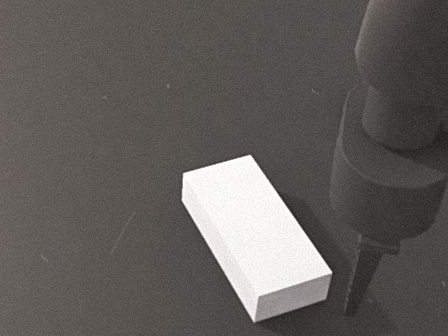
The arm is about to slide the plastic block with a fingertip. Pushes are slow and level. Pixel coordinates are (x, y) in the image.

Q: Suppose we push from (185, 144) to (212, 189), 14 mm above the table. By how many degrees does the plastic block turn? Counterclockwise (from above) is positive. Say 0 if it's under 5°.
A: 0
